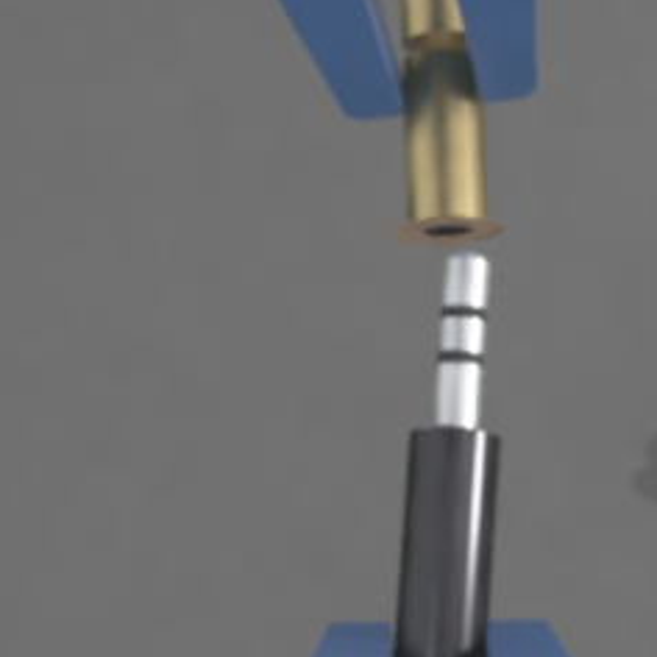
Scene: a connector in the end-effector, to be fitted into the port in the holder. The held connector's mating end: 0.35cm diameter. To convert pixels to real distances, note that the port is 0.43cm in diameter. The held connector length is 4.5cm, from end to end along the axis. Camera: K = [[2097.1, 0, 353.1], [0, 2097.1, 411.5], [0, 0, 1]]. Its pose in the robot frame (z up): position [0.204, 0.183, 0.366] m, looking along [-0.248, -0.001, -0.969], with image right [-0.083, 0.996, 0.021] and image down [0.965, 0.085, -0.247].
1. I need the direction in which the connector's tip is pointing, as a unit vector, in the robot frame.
[-0.99, -0.01, 0.10]
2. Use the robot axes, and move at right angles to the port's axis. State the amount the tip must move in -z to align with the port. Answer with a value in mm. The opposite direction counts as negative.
16
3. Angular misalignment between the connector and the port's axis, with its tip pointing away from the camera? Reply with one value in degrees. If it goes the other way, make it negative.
0
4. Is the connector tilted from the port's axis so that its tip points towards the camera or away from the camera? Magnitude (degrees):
0 degrees
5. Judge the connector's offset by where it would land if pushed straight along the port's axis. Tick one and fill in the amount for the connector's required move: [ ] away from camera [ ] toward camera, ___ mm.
Away from camera, 16 mm
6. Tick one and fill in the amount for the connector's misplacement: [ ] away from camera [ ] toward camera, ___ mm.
Toward camera, 16 mm
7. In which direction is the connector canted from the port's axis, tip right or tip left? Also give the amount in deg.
right, 6 degrees
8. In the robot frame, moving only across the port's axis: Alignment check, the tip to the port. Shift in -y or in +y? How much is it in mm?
0 mm
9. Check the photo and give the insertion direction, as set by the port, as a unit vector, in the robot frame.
[-0.99, -0.11, 0.09]
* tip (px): [467, 255]
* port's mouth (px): [448, 230]
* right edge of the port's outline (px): [473, 229]
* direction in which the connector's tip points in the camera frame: [0.08, -0.99, 0.15]
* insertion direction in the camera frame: [-0.03, -0.99, 0.15]
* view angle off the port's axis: 76 degrees
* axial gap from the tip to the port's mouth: 6 mm
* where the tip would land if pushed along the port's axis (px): [464, 180]
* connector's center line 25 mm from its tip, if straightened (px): [479, 580]
